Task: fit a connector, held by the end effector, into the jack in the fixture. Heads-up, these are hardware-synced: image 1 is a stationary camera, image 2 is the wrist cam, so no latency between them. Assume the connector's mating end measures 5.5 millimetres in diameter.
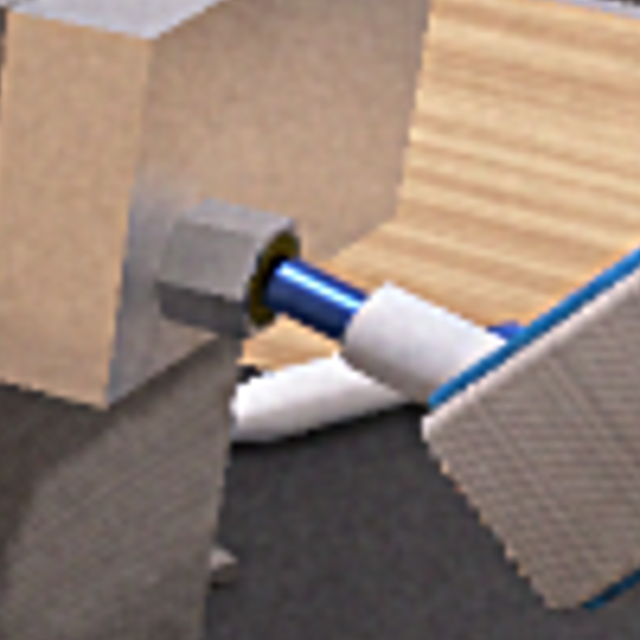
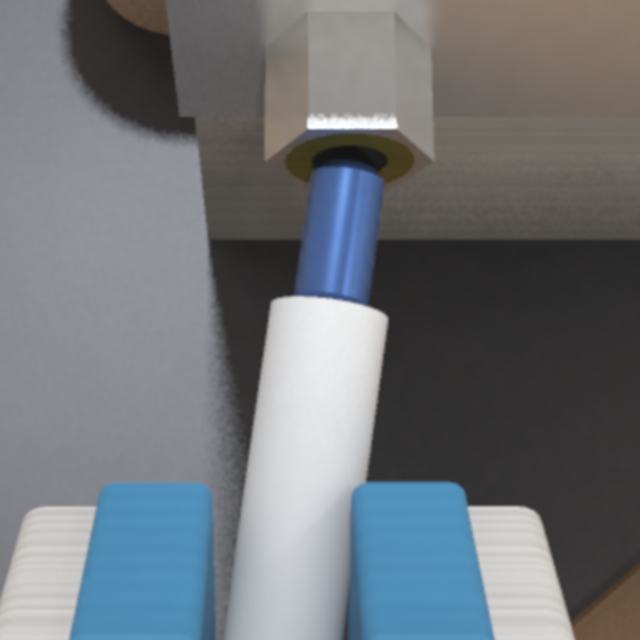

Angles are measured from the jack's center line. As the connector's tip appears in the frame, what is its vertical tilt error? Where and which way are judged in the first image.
Tip tilted up
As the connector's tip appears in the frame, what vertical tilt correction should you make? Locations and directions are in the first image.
Tip tilted down
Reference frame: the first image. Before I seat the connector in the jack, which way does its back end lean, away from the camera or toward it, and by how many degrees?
Toward the camera, by 4 degrees.
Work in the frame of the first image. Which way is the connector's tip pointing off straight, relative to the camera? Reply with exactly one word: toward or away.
away
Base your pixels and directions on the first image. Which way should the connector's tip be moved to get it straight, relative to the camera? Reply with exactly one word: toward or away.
toward
